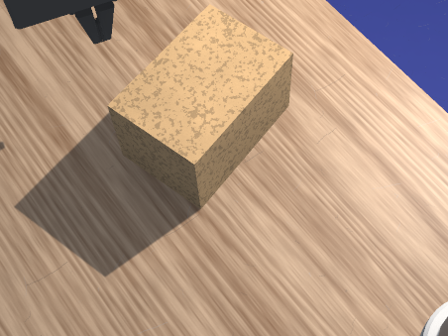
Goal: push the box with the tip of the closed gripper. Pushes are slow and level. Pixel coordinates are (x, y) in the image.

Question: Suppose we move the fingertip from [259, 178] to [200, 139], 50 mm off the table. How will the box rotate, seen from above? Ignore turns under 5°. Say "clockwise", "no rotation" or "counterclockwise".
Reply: clockwise

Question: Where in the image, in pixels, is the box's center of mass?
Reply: [205, 105]

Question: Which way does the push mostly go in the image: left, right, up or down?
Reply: left
